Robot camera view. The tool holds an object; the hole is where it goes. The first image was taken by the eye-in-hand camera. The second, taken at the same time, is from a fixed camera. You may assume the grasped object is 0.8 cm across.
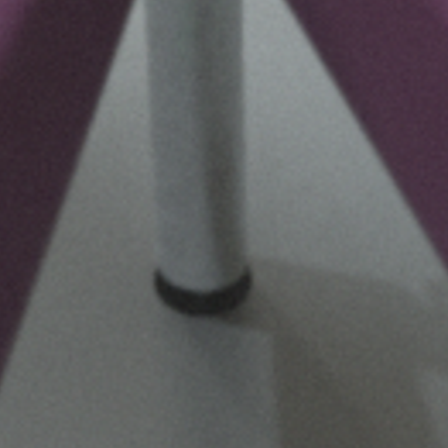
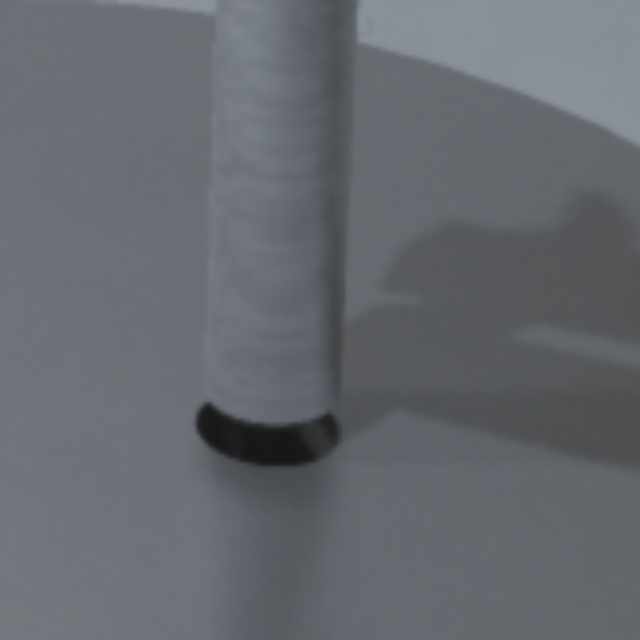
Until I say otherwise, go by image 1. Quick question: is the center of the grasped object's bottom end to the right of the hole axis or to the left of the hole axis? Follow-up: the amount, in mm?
right, 0.1 mm
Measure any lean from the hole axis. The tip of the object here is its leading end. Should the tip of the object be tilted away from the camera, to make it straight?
Yes
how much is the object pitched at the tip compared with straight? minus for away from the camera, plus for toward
+3.9°
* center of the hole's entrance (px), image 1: (202, 279)
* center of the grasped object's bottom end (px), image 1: (202, 265)
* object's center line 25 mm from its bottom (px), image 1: (193, 18)
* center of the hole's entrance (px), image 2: (268, 427)
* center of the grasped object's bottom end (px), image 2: (272, 403)
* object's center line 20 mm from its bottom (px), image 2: (284, 93)
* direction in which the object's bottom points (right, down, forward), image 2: [-0.02, 0.91, 0.42]
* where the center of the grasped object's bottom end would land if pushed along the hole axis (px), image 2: (270, 427)
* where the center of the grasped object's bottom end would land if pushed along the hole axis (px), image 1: (203, 279)
